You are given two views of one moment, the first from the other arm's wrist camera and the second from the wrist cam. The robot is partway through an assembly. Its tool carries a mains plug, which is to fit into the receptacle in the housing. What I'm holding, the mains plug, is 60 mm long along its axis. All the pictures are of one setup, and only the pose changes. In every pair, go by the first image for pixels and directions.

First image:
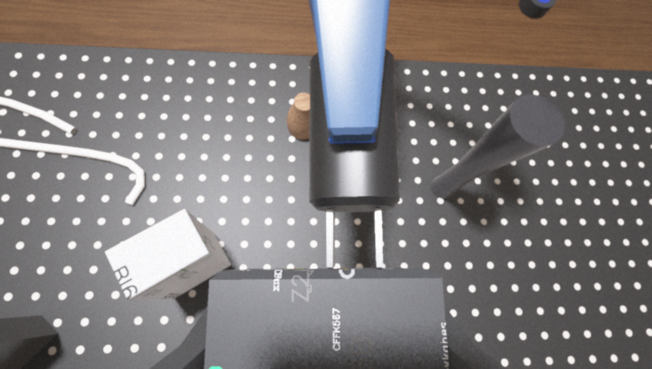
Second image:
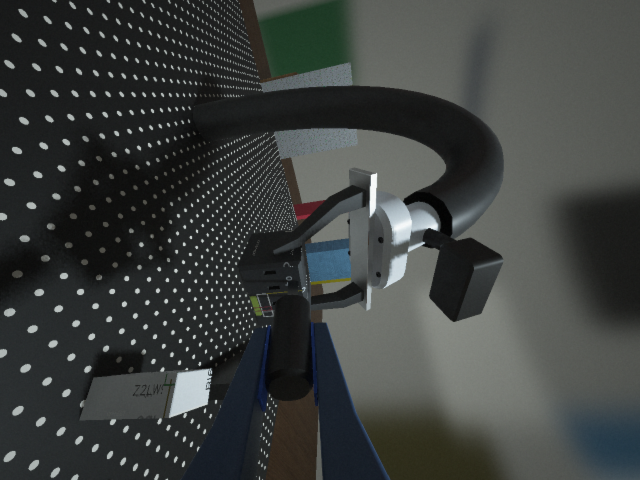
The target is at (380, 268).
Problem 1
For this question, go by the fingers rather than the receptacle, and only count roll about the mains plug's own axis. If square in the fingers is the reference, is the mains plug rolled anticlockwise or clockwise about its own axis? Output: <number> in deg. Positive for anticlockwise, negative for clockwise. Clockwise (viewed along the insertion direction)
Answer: -5
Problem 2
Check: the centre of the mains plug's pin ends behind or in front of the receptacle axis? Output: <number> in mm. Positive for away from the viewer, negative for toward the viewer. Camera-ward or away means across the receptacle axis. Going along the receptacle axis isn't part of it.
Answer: -13.3

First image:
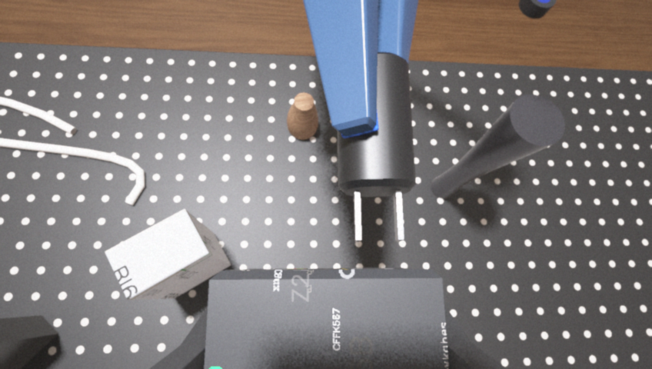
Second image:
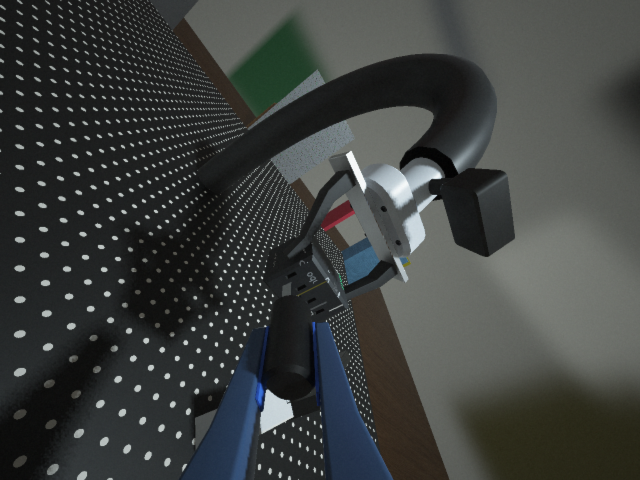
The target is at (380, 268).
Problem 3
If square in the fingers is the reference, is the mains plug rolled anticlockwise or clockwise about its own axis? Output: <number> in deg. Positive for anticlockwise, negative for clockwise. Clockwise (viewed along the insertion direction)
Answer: +25
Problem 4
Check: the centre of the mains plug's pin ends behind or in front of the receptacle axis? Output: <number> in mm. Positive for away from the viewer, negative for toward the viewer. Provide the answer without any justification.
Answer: +2.5

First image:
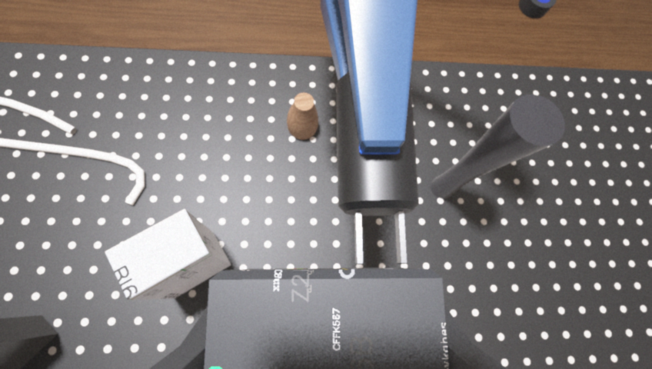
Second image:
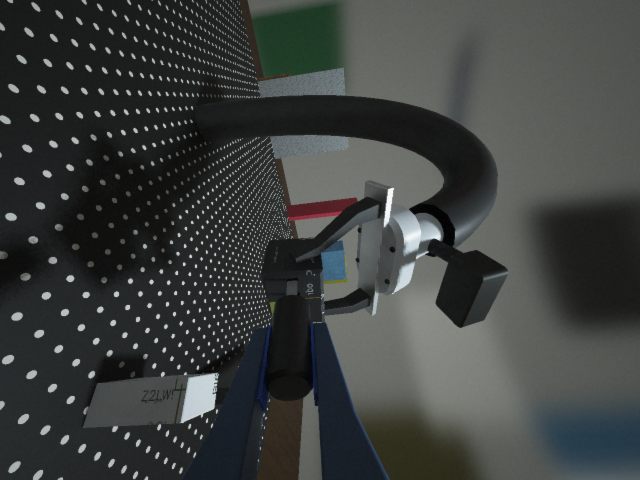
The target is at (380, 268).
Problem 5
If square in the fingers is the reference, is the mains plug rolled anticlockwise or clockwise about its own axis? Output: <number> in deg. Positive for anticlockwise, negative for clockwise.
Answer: 0
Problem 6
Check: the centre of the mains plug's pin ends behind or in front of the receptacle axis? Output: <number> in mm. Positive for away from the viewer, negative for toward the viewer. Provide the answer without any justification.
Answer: -0.2

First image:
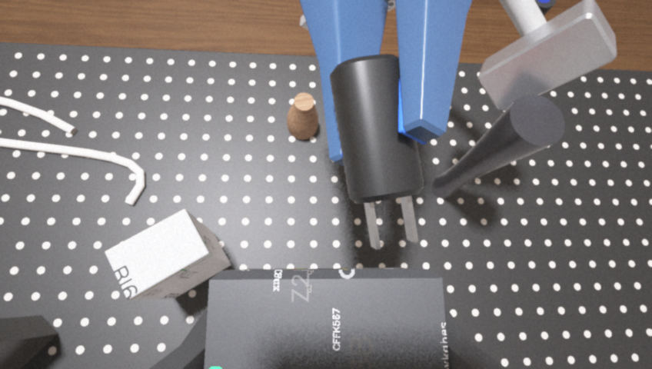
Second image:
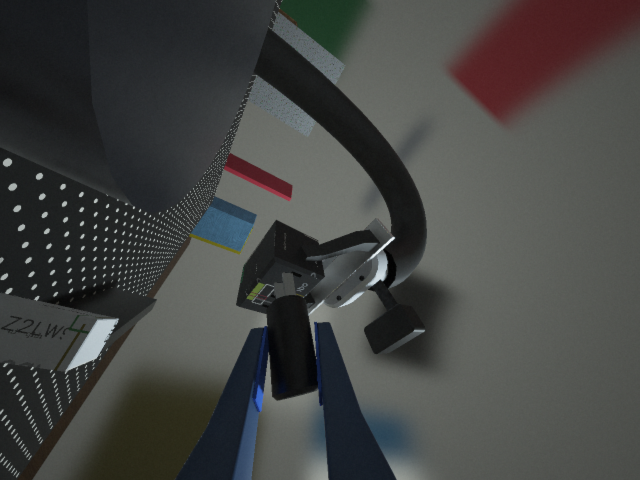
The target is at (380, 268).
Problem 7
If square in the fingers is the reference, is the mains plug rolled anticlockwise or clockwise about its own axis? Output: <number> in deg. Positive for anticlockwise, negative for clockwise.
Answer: -32
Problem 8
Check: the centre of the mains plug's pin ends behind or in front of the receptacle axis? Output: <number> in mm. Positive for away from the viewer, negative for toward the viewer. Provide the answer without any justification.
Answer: +11.0

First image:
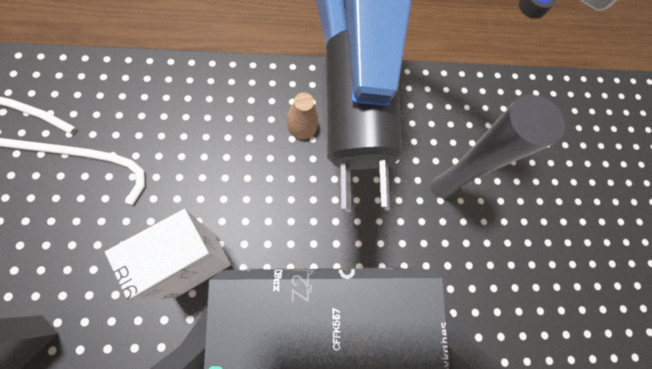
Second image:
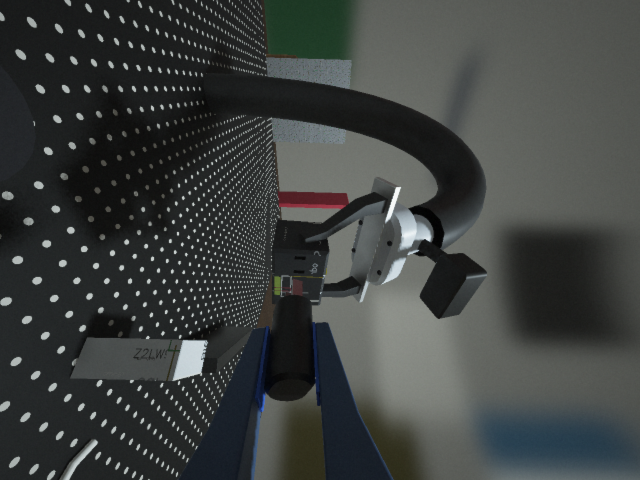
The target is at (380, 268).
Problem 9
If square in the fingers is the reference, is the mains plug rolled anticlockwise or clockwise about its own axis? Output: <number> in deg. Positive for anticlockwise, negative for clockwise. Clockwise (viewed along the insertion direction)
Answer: -27
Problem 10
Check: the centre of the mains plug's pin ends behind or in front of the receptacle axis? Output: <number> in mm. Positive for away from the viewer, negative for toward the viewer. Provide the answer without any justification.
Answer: +3.0
